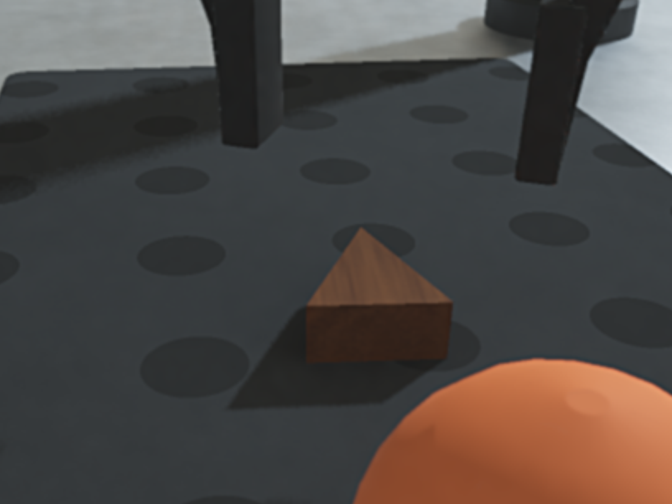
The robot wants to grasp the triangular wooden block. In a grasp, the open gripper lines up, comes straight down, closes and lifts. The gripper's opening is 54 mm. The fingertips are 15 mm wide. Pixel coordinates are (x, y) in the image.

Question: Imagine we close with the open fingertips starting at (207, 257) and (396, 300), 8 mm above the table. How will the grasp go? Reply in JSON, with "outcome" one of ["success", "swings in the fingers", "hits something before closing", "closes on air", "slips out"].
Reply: {"outcome": "hits something before closing"}
